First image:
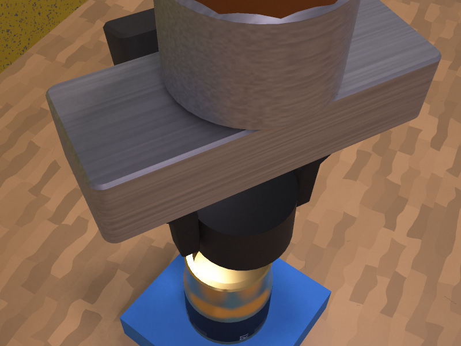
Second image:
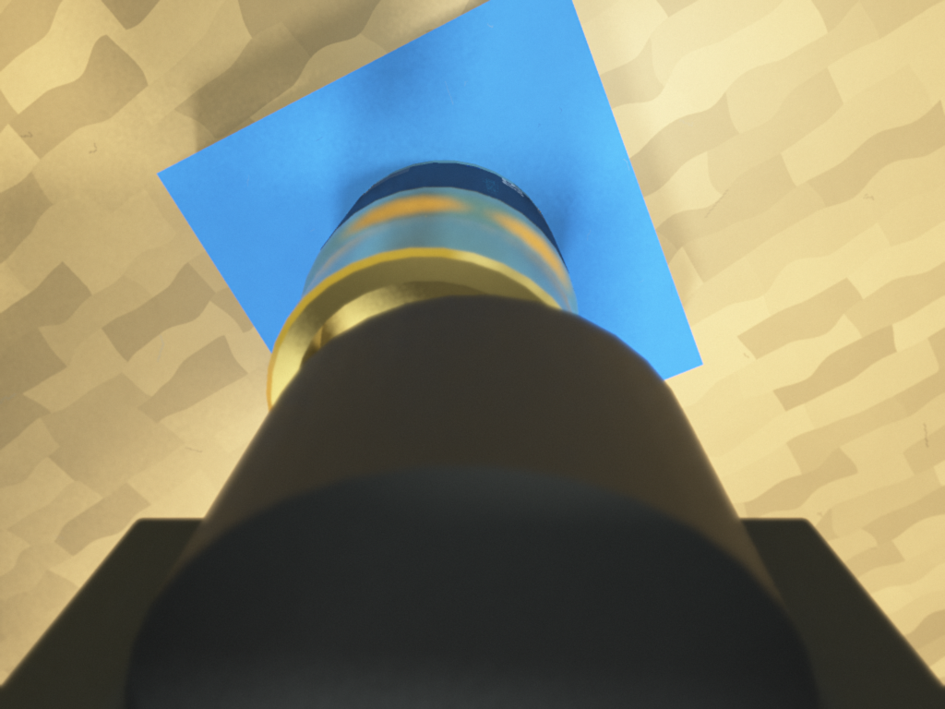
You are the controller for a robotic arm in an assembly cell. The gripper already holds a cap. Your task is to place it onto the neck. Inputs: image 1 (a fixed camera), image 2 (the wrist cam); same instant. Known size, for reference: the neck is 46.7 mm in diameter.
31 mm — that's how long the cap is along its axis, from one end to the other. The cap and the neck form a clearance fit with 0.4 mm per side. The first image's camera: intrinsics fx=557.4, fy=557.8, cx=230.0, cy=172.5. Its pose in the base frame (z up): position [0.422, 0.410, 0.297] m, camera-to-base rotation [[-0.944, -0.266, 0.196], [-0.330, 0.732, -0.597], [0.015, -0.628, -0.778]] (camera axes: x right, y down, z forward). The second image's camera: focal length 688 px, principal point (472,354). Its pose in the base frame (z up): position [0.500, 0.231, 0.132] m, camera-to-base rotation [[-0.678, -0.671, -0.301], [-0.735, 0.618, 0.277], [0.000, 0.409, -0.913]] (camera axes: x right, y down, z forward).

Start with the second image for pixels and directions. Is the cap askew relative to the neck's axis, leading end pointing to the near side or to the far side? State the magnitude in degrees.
0°
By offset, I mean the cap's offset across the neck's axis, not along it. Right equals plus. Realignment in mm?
-6.5 mm
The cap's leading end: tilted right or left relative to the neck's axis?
Right
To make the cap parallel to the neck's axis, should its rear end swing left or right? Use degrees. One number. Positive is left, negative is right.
-2
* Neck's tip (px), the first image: (228,250)
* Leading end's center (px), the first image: (241,225)
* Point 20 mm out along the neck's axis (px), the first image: (229,229)
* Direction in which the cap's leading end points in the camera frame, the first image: [0.01, 0.62, 0.79]
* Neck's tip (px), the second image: (430,409)
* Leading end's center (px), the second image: (477,501)
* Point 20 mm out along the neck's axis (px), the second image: (420,493)
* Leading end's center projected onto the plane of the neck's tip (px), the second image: (476,415)
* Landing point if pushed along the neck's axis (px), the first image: (240,246)
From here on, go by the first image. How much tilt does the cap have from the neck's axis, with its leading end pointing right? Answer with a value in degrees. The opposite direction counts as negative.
1
